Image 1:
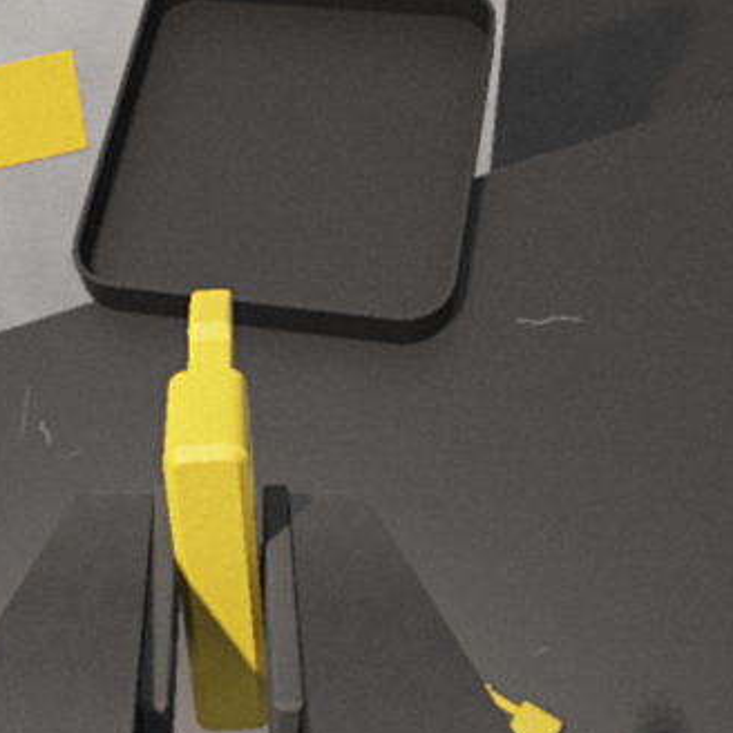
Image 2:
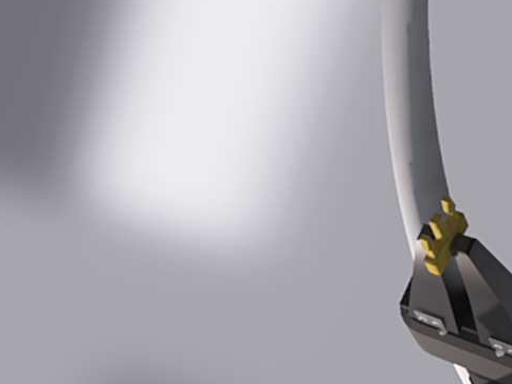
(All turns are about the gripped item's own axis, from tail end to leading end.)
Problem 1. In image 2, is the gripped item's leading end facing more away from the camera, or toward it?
Toward
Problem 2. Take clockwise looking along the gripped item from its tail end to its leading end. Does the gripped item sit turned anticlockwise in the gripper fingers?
Yes
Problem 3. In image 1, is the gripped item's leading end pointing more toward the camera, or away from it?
Away
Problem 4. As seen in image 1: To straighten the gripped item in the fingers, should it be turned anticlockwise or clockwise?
Clockwise
